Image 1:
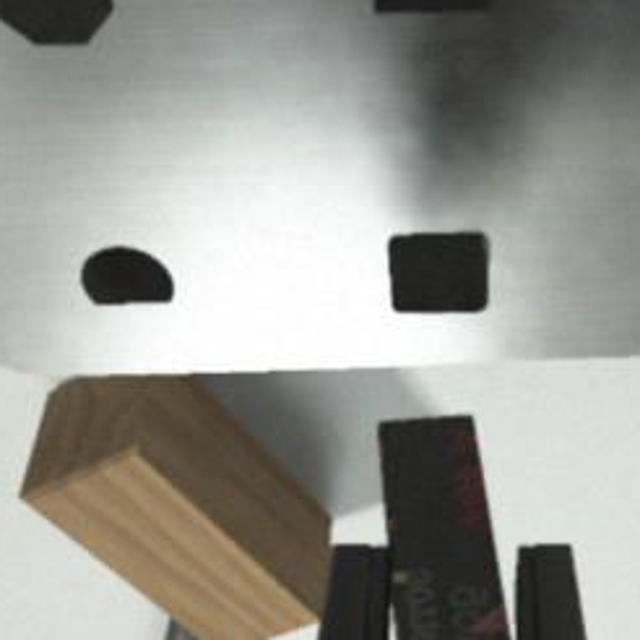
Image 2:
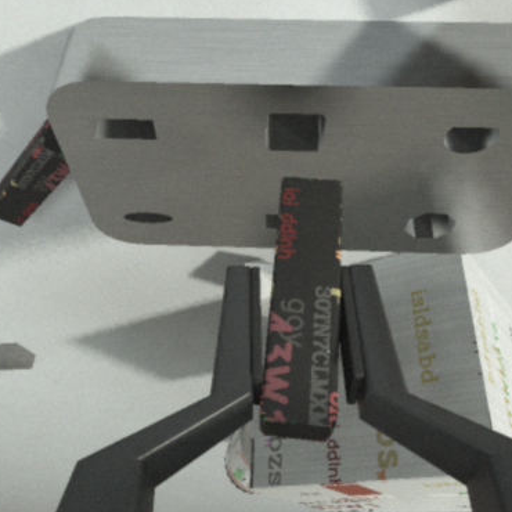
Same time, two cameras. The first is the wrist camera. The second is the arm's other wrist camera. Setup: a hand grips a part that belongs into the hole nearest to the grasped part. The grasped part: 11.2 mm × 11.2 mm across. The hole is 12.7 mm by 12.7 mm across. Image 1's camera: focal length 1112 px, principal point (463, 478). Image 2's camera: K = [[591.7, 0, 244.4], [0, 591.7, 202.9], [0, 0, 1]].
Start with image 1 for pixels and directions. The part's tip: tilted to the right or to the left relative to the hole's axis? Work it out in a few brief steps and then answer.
Tip at (426, 446)
20 mm back along its center line: (443, 583)
If it were straight, that would be at (430, 583)
The difference has a component of 12.5 px to the right
At about 9.47 px/mm, that's 12.5 / 9.47 = 1.3 mm
Its rear end leans asin(1.3 / 20) = 4° that way, so its tip points to the left
So: left
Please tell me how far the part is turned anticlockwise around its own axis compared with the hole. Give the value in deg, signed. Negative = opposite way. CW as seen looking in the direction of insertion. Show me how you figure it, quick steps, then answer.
Across its tip, its midline runs from (385, 449) to (466, 442)
Matched to the hole, that would run from (385, 449) to (466, 442)
So it's rolled about 0°
So: 0
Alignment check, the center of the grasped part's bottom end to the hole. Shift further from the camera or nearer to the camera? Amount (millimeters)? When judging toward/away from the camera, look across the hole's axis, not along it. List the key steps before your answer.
Image 1: tip at (426, 446), hole at (438, 274)
Image 2: tip at (310, 193), hole at (295, 133)
Let g be the gap along the axis, d the offset away from image 1's camera, and s the offset to the right in image 1
s ≈ -2.5 mm
In image 1 it looks 19.7 mm out along the axis: 0.61 g + 0.79 d + 0.01 s = 19.7
In image 2 it looks 11.4 mm out along the axis: 0.76 g - 0.65 d - 0.03 s = 11.4
Solving: g = 21.8 mm, d = 8.1 mm
So: nearer, 8.1 mm
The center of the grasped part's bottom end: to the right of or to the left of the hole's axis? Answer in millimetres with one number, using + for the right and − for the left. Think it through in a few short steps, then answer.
Tip at (426, 446), hole at (438, 274)
Gap along the axis ≈ 21.8 mm
Pushed straight in, it lands at (421, 325)
Its miss has a component of 19.4 px to the left
Scale that way ≈ 7.81 px/mm
Offset = 19.4 / 7.81 = 2.5 mm
So: -2.5
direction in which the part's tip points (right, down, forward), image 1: [-0.11, -0.74, 0.66]
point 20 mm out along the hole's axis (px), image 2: (295, 208)
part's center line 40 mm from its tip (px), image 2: (297, 406)
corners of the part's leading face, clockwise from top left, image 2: (286, 176), (338, 180), (332, 209), (284, 205)
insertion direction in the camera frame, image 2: [0.04, -0.83, 0.56]
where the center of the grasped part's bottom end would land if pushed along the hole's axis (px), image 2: (308, 108)
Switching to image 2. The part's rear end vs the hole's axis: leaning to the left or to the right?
left
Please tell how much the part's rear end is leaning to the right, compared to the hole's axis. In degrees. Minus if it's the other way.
-4
